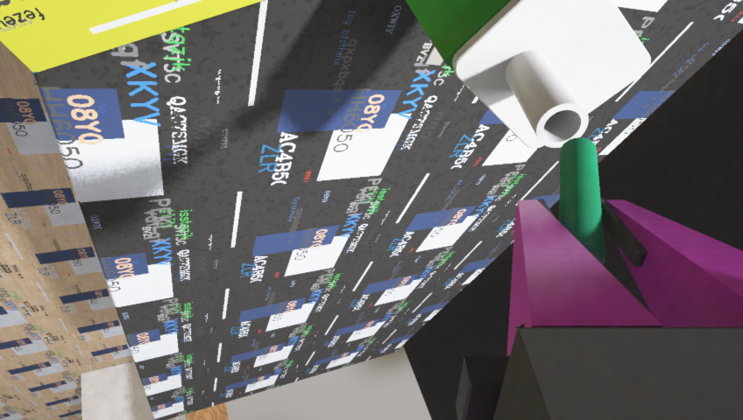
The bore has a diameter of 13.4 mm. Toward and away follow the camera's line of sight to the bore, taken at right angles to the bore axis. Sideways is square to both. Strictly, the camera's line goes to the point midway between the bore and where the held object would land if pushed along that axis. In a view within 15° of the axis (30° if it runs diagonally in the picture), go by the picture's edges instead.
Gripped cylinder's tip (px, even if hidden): (577, 149)
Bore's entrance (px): (562, 126)
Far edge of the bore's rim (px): (569, 138)
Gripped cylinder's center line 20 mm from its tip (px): (579, 187)
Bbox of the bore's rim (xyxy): [543, 110, 580, 141]
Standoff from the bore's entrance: 16.3 mm
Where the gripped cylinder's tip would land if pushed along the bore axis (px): (562, 125)
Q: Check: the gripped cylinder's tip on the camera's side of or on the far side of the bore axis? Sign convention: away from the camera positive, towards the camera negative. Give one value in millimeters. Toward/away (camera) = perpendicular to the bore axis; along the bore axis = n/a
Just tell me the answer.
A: -0.4
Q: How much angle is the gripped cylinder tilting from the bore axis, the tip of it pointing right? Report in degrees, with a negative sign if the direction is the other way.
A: 16
